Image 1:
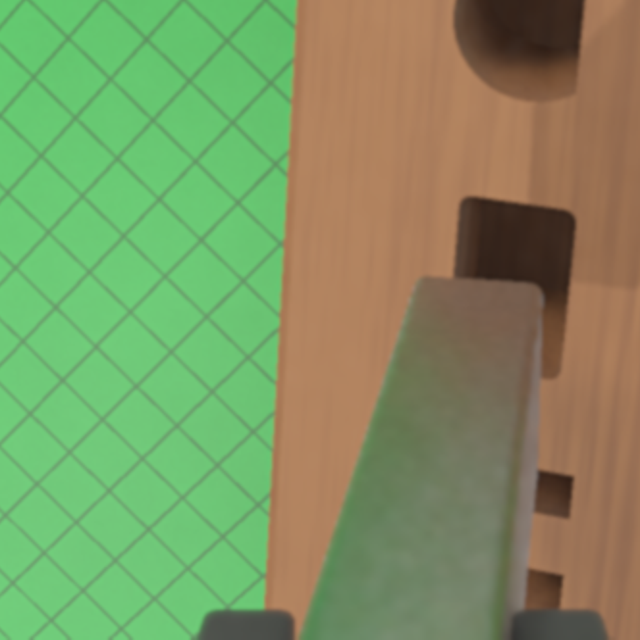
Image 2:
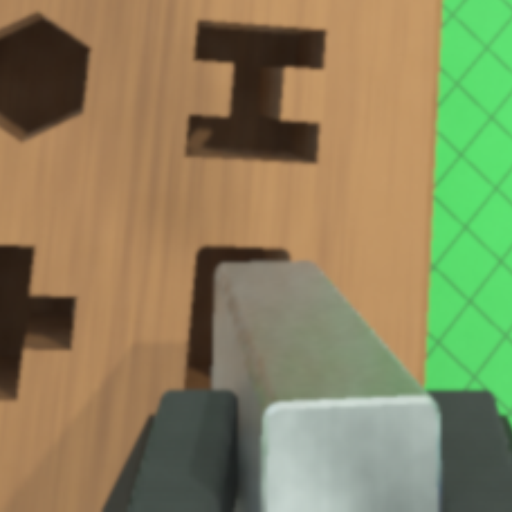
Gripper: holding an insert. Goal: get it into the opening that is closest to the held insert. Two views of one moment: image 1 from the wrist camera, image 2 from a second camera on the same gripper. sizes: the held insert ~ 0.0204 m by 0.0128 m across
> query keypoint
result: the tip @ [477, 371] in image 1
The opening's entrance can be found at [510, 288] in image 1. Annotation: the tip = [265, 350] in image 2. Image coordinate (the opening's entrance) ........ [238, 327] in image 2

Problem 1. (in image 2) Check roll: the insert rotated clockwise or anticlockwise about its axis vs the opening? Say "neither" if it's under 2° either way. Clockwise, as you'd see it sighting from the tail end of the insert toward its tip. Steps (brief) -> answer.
Across its tip, its midline runs from [212, 352] to [318, 348]
Matched to the opening, that would run from [213, 348] to [318, 352]
So it's rolled about 4° anticlockwise
=> anticlockwise
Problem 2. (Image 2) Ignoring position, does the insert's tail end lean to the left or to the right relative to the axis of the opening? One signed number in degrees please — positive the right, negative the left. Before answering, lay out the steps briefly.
Tip at [265, 350]
50 mm back along its center line: [330, 504]
If it were straight, that would be at [366, 506]
The difference has a component of 35.8 px to the left
At about 12.53 px/mm, that's 35.8 / 12.53 = 2.9 mm
Its tail end leans asin(2.9 / 50) = 3° that way, so its tip points to the right
=> -3
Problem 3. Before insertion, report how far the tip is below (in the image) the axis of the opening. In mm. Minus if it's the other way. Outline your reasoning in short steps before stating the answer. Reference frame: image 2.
Tip at [265, 350], opening at [238, 327]
Gap along the axis ≈ 17.2 mm
Pushed straight in, it lands at [245, 319]
Its miss has a component of 8.4 px toward the top of the picture
Scale that way ≈ 7.87 px/mm
Offset = 8.4 / 7.87 = 1.1 mm
=> -1.1
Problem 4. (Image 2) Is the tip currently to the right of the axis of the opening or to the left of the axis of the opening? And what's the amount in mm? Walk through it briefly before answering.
Tip at [265, 350], opening at [238, 327]
Gap along the axis ≈ 17.2 mm
Pushed straight in, it lands at [245, 319]
Its miss has a component of 7.6 px to the right
Scale that way ≈ 7.34 px/mm
Offset = 7.6 / 7.34 = 1.0 mm
=> right, 1.0 mm
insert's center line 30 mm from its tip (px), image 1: [439, 562]
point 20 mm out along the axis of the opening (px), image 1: [483, 376]
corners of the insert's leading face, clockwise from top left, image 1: [414, 273], [542, 282], [538, 467], [414, 456]
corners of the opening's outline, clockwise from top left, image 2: [196, 244], [292, 248], [280, 412], [181, 410]
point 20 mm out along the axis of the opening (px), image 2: [260, 366]
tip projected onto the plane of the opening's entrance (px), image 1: [500, 296]
